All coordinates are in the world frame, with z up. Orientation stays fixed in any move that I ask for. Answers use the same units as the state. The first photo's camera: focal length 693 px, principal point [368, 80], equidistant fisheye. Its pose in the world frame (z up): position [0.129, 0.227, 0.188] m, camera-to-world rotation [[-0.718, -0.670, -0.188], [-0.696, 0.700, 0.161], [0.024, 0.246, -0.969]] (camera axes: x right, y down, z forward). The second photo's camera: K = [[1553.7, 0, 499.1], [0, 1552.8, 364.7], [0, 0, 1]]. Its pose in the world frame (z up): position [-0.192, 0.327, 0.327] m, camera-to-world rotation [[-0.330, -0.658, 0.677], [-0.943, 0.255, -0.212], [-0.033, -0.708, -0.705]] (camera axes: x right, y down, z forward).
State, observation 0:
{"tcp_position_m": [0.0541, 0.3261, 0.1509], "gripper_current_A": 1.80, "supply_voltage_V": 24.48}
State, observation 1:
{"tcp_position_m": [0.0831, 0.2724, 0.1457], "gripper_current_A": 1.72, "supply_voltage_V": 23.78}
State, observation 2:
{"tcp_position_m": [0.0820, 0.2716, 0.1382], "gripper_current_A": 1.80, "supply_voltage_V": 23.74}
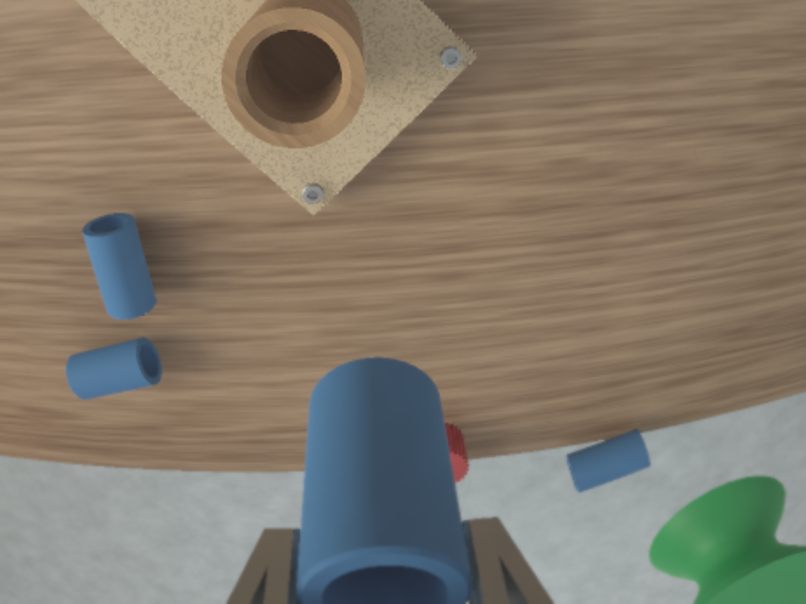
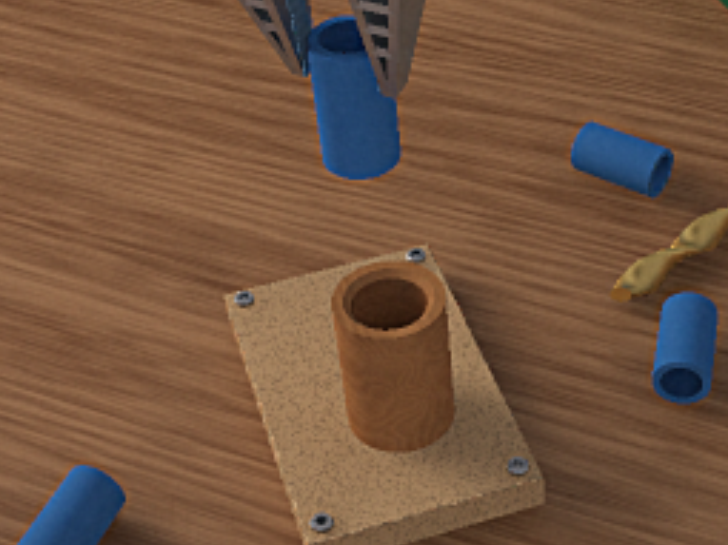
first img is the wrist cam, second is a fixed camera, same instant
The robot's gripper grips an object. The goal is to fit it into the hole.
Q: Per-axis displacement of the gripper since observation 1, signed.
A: [-0.0011, -0.0008, -0.0075]
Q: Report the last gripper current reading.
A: 1.80 A
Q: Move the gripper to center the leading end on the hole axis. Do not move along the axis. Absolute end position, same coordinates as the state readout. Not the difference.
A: [0.1116, 0.2629, 0.1382]
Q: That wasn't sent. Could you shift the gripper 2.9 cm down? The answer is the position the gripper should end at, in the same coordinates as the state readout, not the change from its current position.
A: [0.0820, 0.2716, 0.1092]
